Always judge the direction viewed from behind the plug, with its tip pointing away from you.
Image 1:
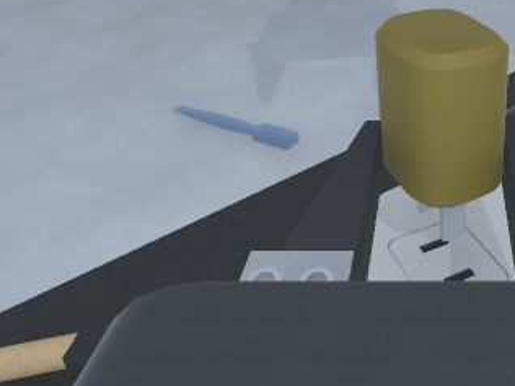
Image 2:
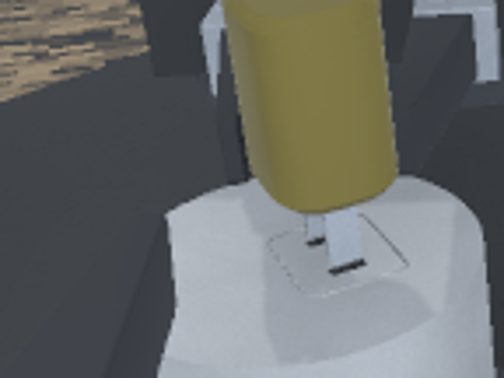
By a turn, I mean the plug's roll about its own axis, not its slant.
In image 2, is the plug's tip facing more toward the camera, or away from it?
Away
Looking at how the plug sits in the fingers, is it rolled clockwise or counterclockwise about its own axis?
Counterclockwise
